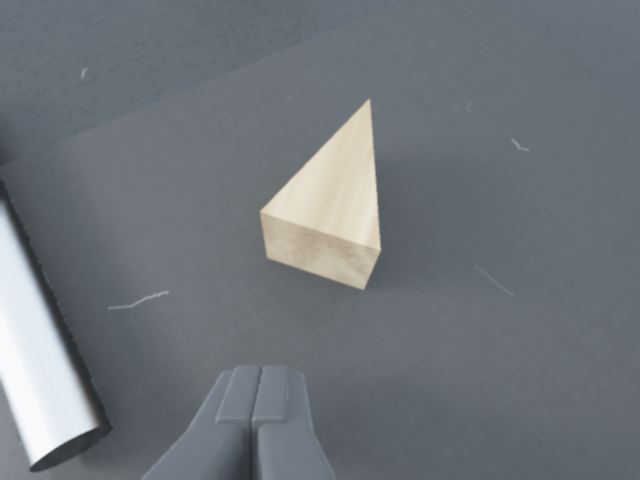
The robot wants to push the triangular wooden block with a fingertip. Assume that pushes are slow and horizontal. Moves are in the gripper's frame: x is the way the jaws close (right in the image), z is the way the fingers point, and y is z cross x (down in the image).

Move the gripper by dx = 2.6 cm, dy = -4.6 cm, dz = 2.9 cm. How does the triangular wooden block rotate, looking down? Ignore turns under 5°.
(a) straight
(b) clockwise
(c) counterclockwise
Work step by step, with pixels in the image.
The push goes from (262, 406) to (348, 234).
In the image, it goes mostly up.
The center of mass is at (333, 209).
The push's line passes right of the center of mass.
Pushing up, right of the center of mass, turns it counterclockwise.
Answer: c

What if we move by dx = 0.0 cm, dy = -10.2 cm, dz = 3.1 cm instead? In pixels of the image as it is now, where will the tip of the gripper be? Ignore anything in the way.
(272, 64)

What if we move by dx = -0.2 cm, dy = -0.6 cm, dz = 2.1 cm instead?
(260, 358)

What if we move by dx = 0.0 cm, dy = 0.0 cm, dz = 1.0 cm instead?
(265, 390)

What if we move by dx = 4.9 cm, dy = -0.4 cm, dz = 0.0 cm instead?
(436, 393)
